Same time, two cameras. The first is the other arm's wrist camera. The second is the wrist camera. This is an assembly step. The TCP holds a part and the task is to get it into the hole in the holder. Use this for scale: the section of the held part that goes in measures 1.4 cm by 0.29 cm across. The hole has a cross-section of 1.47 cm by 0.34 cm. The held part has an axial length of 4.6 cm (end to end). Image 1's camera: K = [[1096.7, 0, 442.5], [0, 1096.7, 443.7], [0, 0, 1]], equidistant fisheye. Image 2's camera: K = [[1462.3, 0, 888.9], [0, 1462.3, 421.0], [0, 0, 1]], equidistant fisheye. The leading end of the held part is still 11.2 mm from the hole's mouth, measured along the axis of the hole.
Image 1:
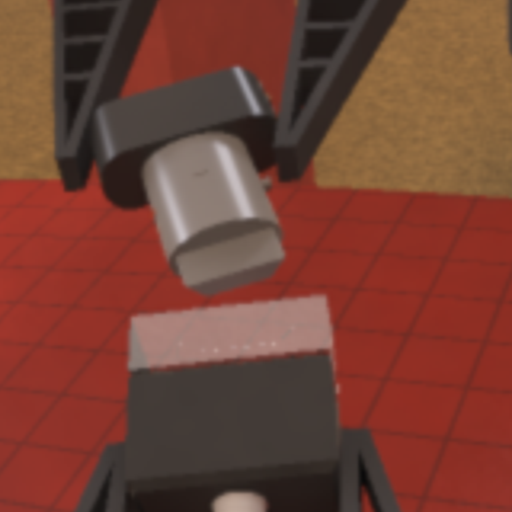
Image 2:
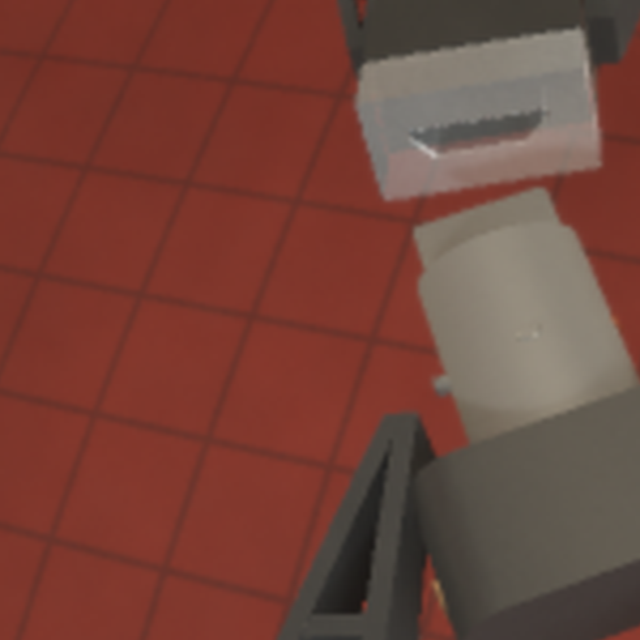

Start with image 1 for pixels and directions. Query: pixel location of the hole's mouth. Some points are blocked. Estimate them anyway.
(235, 337)

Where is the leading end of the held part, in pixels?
(237, 279)

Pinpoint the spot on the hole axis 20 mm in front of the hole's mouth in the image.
(234, 221)

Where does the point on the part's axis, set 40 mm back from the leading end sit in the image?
(182, 130)

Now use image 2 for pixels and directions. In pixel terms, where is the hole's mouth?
(479, 135)

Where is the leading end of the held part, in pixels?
(480, 215)

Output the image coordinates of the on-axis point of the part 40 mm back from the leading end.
(605, 537)

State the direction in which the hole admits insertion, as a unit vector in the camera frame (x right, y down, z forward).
[-0.19, -0.72, 0.67]

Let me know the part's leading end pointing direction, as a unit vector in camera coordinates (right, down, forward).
[-0.42, -0.76, 0.49]

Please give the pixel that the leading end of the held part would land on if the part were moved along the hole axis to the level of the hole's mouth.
(482, 151)

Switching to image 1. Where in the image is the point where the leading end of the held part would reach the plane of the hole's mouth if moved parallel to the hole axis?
(238, 346)

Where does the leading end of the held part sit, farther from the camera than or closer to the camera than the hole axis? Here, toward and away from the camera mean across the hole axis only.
Farther

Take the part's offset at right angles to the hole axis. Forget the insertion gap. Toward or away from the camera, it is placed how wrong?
Too far away from the camera

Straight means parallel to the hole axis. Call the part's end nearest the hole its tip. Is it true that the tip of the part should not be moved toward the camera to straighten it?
Yes

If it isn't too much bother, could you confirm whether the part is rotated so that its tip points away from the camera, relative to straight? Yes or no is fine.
No

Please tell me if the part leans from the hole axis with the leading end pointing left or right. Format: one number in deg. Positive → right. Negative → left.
12.8

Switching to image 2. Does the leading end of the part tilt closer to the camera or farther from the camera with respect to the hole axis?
Closer

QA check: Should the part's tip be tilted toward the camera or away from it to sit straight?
The tip should be tilted 6.0° away from the camera.

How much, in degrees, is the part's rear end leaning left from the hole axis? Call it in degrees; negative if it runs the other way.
-16.0

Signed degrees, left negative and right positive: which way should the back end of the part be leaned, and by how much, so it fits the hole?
-16.0°
